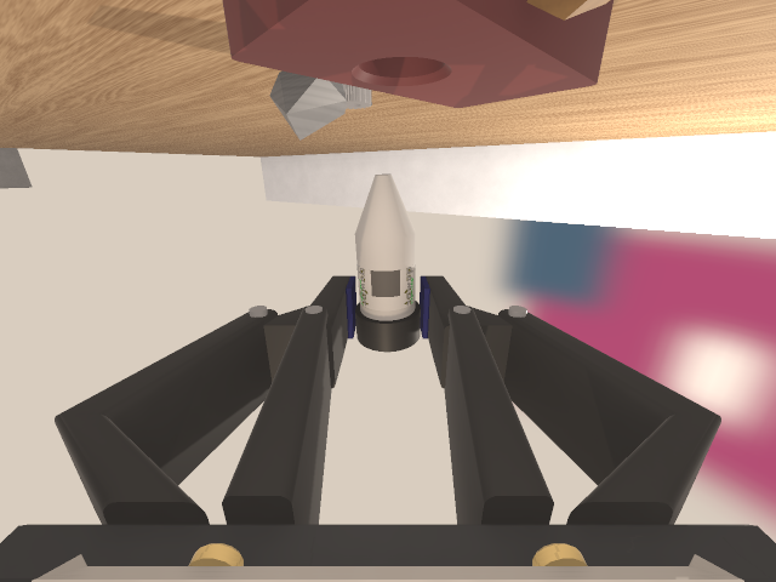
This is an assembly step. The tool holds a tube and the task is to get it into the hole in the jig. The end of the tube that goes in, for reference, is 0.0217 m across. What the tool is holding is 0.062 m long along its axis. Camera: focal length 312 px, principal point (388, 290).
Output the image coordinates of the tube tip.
(383, 174)
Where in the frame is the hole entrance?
(401, 73)
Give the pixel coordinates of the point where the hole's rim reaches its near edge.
(402, 59)
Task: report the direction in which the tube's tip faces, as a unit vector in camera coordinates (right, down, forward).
[-0.03, -0.92, -0.40]
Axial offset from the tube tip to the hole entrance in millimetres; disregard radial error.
27.5 mm
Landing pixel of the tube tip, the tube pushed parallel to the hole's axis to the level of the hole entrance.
(382, 77)
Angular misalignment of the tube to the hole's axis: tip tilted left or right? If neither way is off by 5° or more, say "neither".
neither
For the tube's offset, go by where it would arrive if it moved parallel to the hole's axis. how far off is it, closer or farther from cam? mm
farther, 3.9 mm
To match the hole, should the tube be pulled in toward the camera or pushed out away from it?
Pulled in
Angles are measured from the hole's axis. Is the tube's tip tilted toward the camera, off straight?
Yes.
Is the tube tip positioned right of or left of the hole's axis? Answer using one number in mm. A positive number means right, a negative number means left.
-5.7
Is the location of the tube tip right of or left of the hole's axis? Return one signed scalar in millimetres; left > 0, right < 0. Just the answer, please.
5.7
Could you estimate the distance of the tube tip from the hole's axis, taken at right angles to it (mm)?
6.9
